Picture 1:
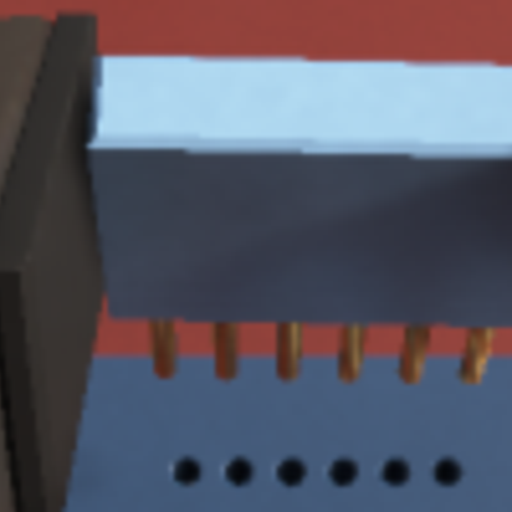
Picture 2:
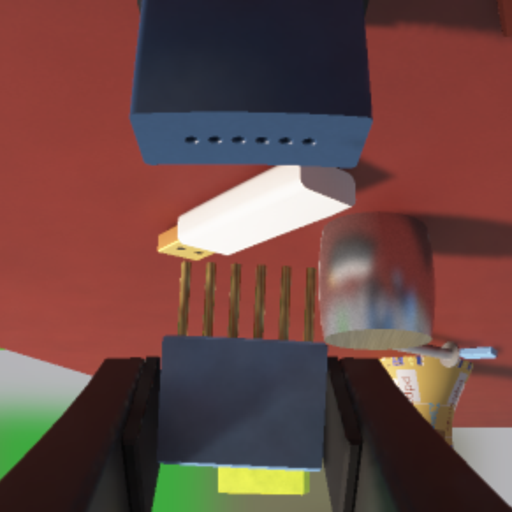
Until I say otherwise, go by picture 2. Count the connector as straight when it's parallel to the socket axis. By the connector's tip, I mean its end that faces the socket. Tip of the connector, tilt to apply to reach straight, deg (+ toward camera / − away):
-5°

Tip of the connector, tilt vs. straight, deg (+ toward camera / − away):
5°

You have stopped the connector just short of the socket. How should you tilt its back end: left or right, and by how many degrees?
Right, 2°

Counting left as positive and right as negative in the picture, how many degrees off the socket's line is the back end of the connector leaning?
2°

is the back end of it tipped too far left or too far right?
left
